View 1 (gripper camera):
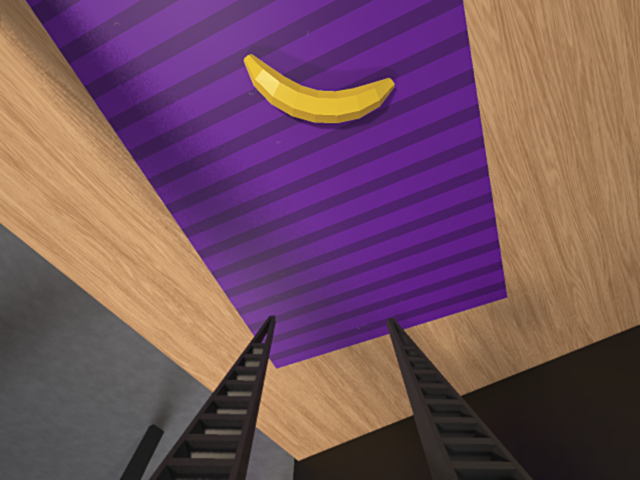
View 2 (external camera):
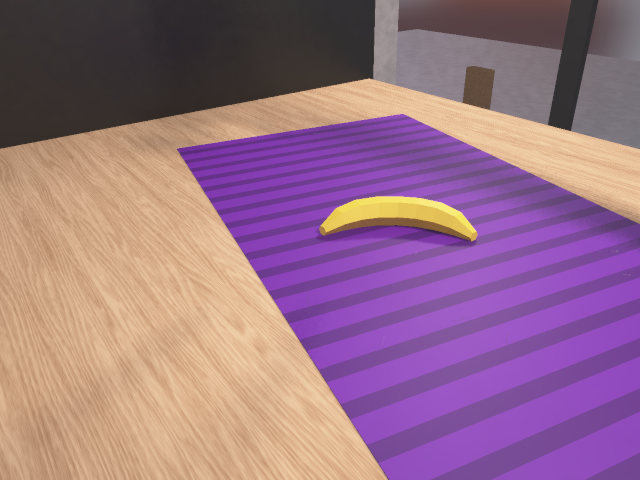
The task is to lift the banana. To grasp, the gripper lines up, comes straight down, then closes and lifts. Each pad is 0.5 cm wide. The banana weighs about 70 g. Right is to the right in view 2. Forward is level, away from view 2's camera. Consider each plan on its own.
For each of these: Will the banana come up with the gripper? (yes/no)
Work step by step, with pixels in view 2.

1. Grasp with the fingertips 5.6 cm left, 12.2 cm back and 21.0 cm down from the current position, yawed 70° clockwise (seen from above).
Open fingertips: (322, 212) and (343, 237)
Their height above the table: 0.4 cm
Way in: clear.
The fingers overlap it by 1.5 cm from their tips.
Width at the pads: 2.1 cm
Once gripped, the pads press on it about 20° from head-on.
Weight: about 70 g
Center of mass: (397, 215), 6.6 cm horizontally from the middle of where it's gripped
The pads can hold that.
Answer: yes

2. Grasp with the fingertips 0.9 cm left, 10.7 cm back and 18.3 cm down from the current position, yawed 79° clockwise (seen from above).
Open fingertips: (369, 183) and (386, 206)
Their height above the table: 3.1 cm
Way in: clear.
Between the pads: nothing. They close 0.5 cm short of it.
Answer: no

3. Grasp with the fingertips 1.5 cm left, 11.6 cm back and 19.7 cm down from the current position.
Open fingertips: (343, 210) and (401, 209)
Their height above the table: 1.8 cm
Way in: a finger hits the banana at (402, 202).
Answer: no

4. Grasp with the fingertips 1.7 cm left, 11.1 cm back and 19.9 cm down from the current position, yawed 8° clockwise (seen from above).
Open fingertips: (341, 208) and (399, 211)
Their height above the table: 1.5 cm
Way in: a finger hits the banana at (399, 202).
Answer: no
